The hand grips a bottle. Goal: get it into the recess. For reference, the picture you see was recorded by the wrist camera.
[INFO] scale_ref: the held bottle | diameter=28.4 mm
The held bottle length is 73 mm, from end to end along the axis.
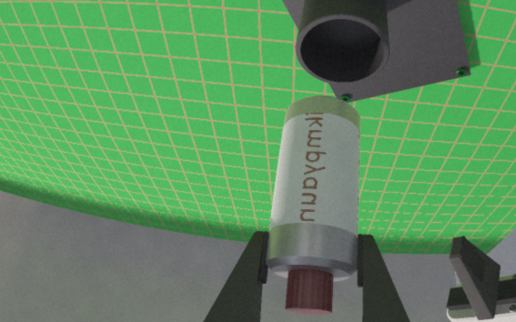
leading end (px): (323, 115)
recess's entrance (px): (342, 52)
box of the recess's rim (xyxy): [300, 19, 384, 82]
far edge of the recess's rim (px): (339, 82)
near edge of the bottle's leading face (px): (324, 95)
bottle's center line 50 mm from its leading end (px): (312, 242)
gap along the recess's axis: 27.4 mm
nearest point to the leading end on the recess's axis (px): (339, 102)
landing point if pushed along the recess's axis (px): (327, 65)

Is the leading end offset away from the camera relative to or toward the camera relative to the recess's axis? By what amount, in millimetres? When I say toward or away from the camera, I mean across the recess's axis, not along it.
away, 8.0 mm

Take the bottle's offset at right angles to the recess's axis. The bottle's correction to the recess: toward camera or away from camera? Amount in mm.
Toward camera, 8.0 mm.

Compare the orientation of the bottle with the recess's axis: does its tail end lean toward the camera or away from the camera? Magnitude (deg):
away, 5 degrees

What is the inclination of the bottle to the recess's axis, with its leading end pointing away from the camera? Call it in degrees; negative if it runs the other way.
-5

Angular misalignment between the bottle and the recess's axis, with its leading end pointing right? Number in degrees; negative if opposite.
0

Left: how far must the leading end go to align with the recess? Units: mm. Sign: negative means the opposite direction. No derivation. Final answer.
-5.7
